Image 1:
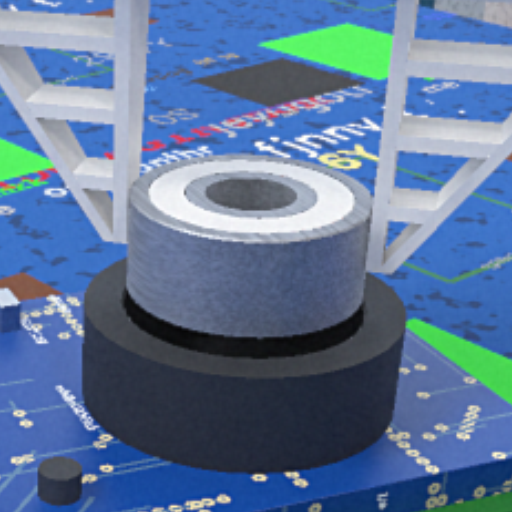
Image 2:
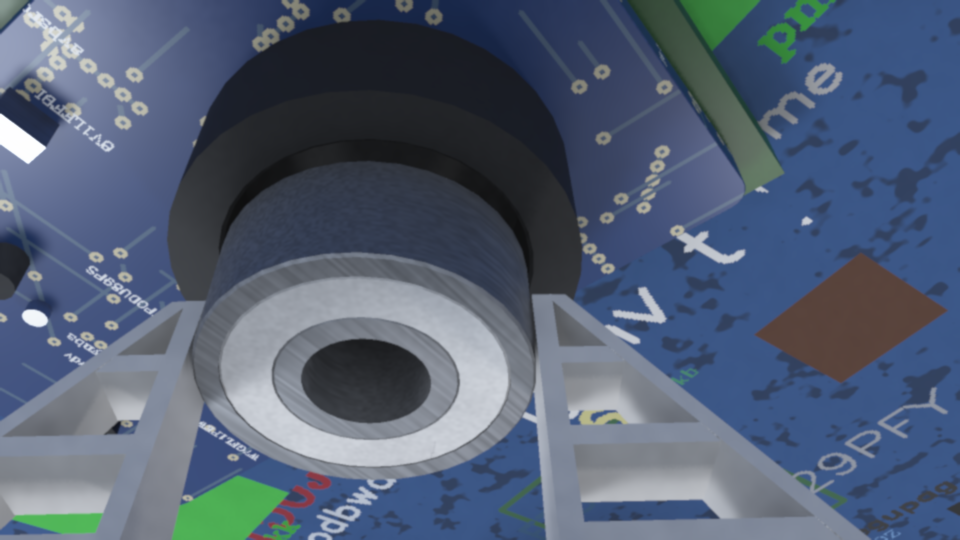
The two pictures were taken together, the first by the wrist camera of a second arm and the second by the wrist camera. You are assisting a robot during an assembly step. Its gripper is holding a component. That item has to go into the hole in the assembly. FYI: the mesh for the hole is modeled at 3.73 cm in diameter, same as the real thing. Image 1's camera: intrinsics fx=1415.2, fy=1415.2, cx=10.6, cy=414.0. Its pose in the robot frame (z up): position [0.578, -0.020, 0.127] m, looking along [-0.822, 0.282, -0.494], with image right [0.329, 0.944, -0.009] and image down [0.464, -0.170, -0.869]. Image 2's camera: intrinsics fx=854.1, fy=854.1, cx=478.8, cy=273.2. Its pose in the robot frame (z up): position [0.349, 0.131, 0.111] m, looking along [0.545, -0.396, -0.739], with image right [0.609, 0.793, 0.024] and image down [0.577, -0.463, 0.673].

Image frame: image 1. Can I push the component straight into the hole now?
Yes. It's lined up and straight, so guide it straight in.
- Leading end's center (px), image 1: (243, 285)
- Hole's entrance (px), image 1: (242, 302)
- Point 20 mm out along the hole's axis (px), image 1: (252, 181)
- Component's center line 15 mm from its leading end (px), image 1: (250, 194)
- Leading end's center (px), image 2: (375, 286)
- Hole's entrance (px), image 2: (378, 270)
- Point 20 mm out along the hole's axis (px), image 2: (366, 397)
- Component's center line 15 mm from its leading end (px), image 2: (366, 382)
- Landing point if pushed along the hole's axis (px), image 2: (377, 270)
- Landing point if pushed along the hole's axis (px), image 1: (242, 302)
